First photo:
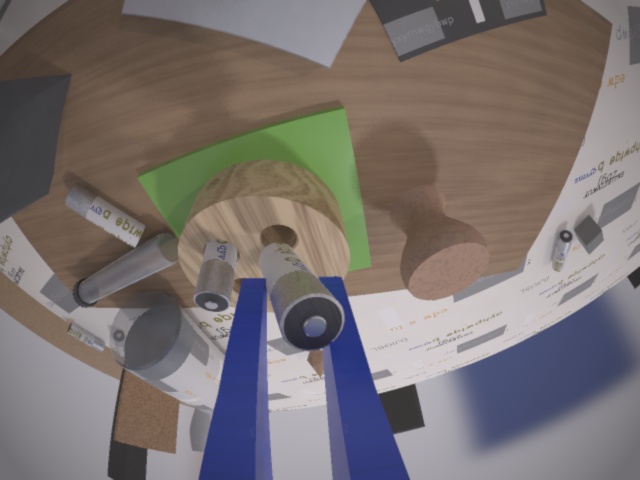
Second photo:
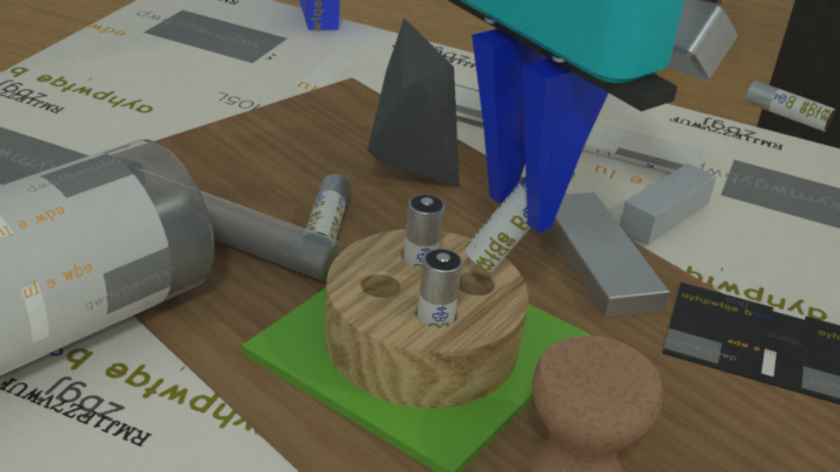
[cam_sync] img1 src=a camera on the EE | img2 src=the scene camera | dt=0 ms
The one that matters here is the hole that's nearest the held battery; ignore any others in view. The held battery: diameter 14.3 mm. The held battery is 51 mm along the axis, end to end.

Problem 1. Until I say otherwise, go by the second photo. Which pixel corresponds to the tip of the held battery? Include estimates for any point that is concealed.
(478, 259)

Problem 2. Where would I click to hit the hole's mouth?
(475, 282)

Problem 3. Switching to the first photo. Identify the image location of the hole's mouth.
(278, 239)

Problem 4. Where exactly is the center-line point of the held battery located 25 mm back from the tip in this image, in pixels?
(290, 283)

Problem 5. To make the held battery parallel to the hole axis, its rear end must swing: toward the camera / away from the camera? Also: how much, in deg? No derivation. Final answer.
33° away

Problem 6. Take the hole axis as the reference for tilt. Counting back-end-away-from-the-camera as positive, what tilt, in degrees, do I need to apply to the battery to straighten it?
33 degrees

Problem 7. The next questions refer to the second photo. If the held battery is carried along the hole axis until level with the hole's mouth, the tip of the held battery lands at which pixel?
(474, 282)

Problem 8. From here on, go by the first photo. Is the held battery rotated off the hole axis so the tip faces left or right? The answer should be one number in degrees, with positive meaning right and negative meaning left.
-9

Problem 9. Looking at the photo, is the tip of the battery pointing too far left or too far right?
It's pointing too far left.

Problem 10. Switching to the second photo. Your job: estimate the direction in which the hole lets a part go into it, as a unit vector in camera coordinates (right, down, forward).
[-0.09, 0.82, 0.56]

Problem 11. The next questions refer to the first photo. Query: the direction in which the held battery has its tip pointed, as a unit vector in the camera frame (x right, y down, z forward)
[-0.29, -0.20, 0.93]

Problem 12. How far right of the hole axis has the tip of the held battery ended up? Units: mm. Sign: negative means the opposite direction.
-0.1

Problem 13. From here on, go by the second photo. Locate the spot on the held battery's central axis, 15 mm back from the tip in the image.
(502, 231)

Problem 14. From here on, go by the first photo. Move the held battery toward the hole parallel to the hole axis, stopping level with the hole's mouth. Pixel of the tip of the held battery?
(278, 240)

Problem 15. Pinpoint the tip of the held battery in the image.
(277, 260)

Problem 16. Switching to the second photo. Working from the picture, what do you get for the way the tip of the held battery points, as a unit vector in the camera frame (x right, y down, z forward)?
[-0.61, 0.74, 0.30]

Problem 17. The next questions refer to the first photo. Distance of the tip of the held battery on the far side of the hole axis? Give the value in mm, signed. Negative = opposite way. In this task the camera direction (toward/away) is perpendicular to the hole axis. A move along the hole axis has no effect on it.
0.1
